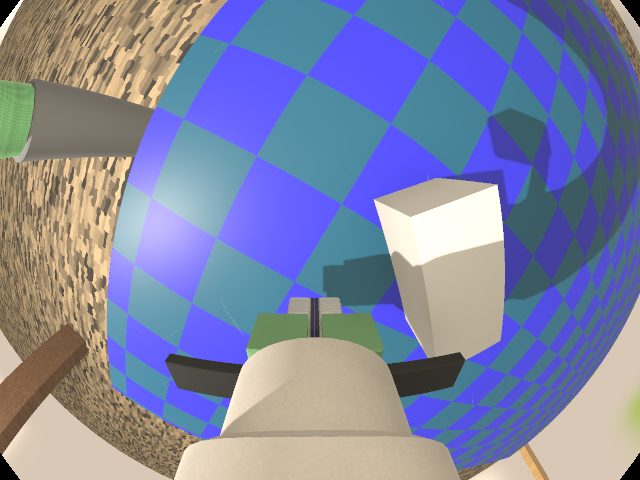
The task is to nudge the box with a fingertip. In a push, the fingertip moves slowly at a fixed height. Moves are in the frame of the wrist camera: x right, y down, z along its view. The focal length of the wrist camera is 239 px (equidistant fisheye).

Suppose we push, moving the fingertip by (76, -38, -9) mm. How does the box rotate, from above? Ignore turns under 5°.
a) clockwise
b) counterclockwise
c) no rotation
a

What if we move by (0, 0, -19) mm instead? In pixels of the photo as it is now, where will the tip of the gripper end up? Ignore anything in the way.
(313, 325)

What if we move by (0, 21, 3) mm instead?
(315, 346)

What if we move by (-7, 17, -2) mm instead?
(301, 343)
